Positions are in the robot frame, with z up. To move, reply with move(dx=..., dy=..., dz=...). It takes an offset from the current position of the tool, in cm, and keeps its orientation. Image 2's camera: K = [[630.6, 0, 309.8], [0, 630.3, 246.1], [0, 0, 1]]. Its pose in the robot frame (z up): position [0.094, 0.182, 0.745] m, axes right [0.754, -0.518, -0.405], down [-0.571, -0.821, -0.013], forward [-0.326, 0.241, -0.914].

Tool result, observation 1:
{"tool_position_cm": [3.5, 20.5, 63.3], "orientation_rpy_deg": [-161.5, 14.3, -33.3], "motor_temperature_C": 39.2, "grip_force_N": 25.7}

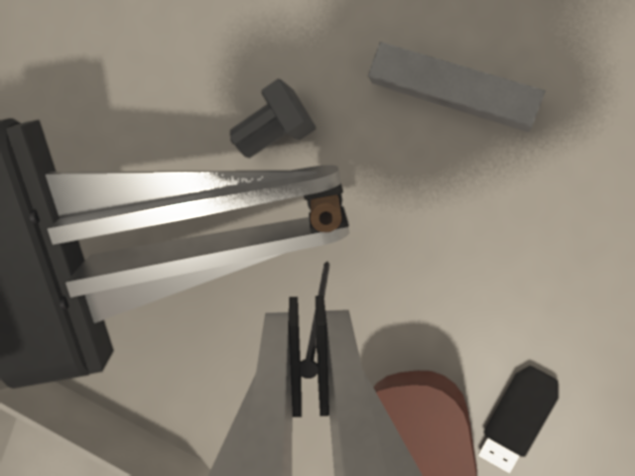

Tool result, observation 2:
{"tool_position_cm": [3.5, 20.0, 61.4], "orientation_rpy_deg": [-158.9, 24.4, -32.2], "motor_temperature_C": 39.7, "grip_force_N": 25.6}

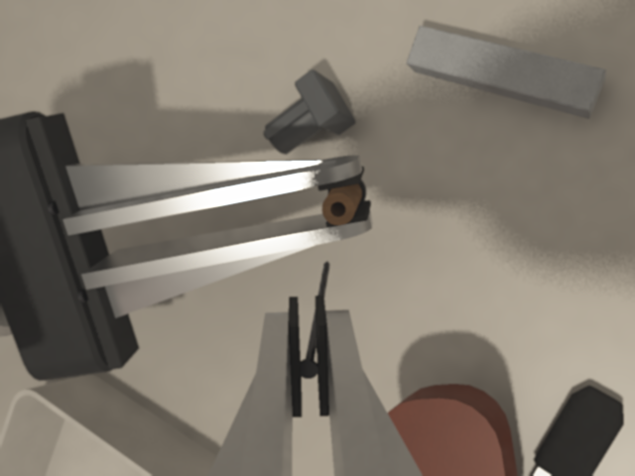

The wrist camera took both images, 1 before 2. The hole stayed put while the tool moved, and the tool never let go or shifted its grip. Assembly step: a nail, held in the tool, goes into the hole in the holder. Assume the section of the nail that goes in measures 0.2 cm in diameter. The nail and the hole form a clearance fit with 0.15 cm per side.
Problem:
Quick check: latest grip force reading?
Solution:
25.6 N

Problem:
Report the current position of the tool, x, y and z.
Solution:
[3.5, 20.0, 61.4]

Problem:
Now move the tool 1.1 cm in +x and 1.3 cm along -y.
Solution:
move(dx=1.1, dy=-1.3, dz=0.0)

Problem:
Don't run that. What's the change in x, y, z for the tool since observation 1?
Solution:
[0.0, -0.5, -1.9]
